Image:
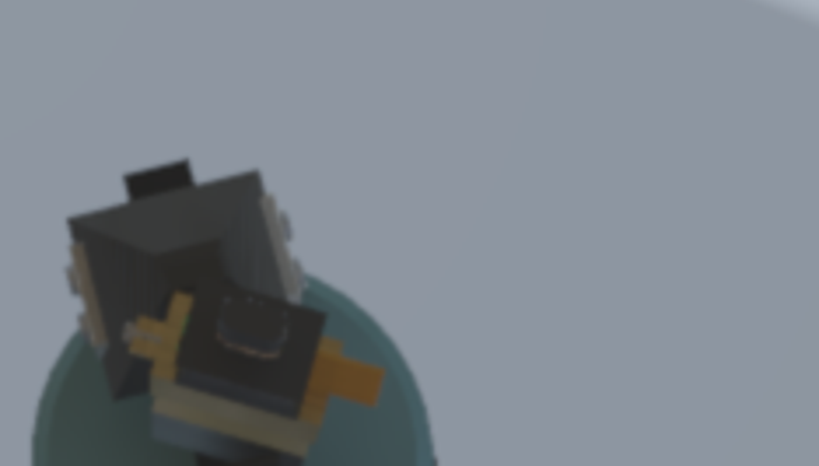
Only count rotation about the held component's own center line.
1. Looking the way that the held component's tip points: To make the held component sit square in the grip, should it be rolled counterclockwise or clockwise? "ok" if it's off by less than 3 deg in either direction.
Clockwise
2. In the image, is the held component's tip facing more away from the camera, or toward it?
Toward
